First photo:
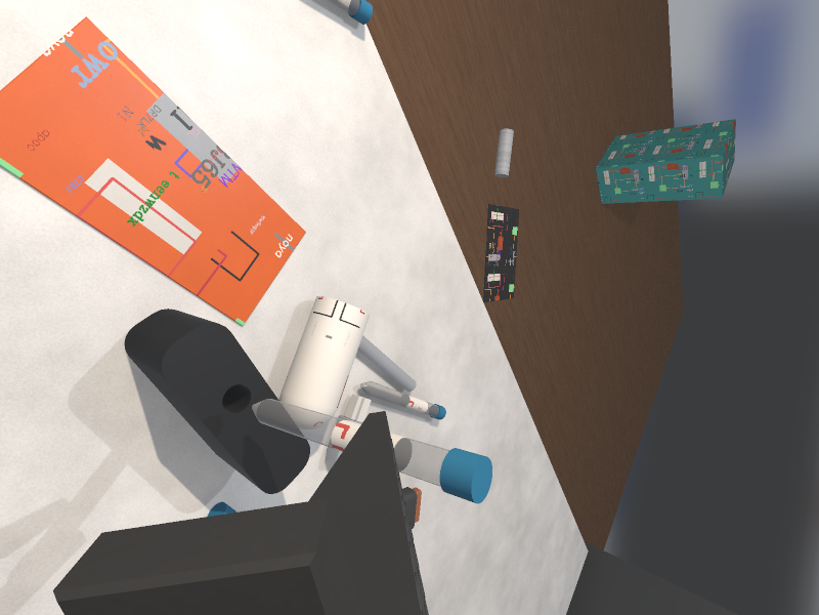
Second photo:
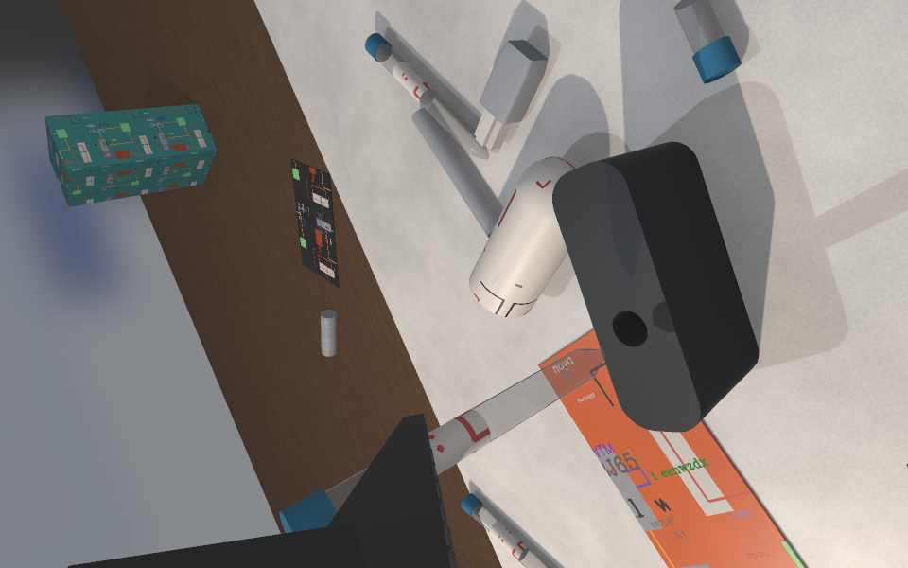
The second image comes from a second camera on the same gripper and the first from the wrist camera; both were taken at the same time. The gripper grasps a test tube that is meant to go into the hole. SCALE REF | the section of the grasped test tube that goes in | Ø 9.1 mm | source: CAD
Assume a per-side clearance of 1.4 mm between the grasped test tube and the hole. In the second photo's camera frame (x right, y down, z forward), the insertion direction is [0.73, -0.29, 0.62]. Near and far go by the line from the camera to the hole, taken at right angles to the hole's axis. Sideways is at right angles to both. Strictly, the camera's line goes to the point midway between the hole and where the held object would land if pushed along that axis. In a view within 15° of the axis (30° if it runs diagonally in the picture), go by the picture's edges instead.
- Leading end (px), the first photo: (254,407)
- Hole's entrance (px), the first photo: (237,399)
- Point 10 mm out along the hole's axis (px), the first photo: (249,405)
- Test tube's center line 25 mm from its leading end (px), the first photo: (297,420)
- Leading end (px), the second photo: (602,352)
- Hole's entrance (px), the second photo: (629,329)
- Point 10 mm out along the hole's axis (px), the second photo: (611,340)
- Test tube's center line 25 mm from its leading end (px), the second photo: (541,389)
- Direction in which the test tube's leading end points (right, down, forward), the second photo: [0.79, -0.32, 0.52]
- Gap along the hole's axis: 16 mm
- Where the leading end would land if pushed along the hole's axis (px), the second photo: (631,333)
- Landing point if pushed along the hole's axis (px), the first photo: (234,396)
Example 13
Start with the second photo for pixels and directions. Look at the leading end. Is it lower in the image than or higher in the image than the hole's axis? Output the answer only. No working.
Lower
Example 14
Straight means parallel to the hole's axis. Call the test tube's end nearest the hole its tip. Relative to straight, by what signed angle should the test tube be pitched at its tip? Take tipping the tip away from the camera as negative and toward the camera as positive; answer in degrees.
-6.1°
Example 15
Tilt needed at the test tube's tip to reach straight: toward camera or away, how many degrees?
Away, 6.1°
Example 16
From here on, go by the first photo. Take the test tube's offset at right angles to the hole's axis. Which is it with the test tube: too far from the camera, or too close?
Too close to the camera, 2 mm.
